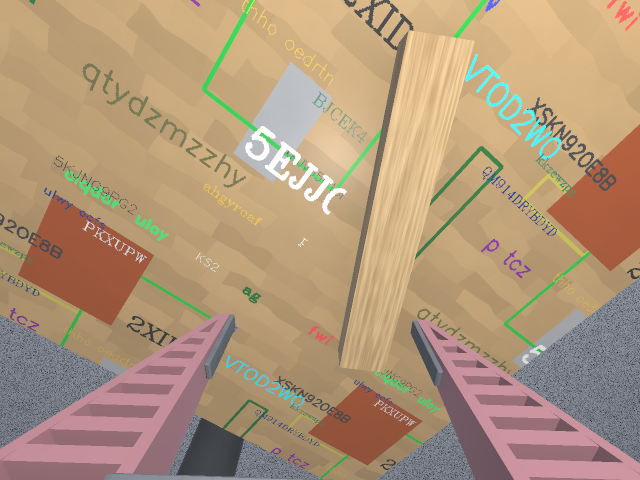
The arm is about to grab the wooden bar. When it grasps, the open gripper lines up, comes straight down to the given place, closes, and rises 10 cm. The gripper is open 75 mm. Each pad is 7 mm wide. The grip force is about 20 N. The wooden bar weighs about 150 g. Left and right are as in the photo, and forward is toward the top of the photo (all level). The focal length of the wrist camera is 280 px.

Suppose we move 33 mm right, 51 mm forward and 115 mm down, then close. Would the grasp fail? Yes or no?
Yes

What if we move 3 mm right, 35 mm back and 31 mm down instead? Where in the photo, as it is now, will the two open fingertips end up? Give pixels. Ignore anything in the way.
(262, 338) and (392, 343)

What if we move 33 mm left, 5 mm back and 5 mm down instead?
(167, 323) and (334, 329)
